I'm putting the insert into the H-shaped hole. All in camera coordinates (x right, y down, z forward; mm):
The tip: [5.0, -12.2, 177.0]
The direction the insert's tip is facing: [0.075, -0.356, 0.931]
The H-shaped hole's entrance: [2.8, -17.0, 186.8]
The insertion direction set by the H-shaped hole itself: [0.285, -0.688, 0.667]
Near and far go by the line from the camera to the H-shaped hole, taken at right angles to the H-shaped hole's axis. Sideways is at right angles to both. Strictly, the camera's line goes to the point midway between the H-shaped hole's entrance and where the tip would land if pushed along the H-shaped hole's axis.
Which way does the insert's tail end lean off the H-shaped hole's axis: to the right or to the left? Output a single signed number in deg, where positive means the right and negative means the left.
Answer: 3

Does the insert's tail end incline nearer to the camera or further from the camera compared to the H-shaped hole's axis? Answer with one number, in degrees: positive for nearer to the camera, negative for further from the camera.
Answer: 27

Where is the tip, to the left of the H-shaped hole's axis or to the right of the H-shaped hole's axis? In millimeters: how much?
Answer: 3.8 mm right

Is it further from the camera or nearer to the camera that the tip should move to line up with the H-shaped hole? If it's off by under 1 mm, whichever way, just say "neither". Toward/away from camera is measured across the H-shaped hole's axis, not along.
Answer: further
